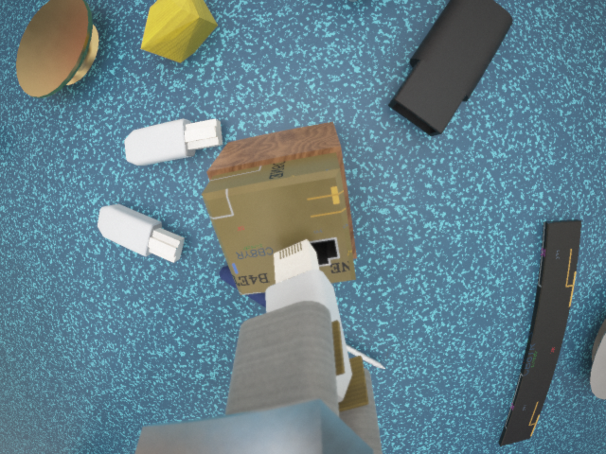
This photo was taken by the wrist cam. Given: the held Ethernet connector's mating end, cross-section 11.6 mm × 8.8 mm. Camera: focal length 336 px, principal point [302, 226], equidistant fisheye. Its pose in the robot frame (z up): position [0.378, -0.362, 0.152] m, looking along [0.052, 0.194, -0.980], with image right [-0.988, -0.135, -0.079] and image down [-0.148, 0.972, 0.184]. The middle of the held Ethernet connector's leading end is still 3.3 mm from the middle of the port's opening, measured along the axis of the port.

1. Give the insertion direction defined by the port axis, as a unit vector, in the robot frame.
[0.11, -0.34, -0.93]

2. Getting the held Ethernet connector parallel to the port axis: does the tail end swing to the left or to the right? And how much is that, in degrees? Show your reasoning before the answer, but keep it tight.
Tip at [294, 252]
10 mm back along its center line: [298, 276]
If it were straight, that would be at [293, 272]
The difference has a component of 4.0 px to the right
At about 3.45 px/mm, that's 4.0 / 3.45 = 1.2 mm
Its tail end leans asin(1.2 / 10) = 7° that way, so its tip points to the left
=> Left, 7°

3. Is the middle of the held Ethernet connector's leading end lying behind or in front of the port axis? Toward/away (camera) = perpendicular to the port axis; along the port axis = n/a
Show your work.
Tip at [294, 252], port at [317, 251]
Gap along the axis ≈ 3.3 mm
Pushed straight in, it lands at [295, 246]
Its miss has a component of 4.6 px toward the viewer
Scale that way ≈ 2.54 px/mm
Offset = 4.6 / 2.54 = 1.8 mm
=> In front

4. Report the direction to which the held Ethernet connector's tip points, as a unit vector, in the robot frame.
[0.24, -0.46, -0.85]

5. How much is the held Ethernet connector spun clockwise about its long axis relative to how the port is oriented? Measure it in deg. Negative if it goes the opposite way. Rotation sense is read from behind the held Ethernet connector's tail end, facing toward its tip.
-16

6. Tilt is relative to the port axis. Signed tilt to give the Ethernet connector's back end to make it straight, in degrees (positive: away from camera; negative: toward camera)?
-9°

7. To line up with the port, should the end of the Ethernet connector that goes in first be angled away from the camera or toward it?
away

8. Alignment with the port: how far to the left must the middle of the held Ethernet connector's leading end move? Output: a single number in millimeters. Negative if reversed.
-7.3

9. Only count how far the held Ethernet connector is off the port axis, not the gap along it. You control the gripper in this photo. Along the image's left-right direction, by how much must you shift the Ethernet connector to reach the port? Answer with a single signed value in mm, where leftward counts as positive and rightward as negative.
-7.3 mm
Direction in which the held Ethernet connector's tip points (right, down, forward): [-0.11, -0.64, 0.76]
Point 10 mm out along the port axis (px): [318, 270]
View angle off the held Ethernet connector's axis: 45°
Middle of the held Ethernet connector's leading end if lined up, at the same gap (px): [318, 257]
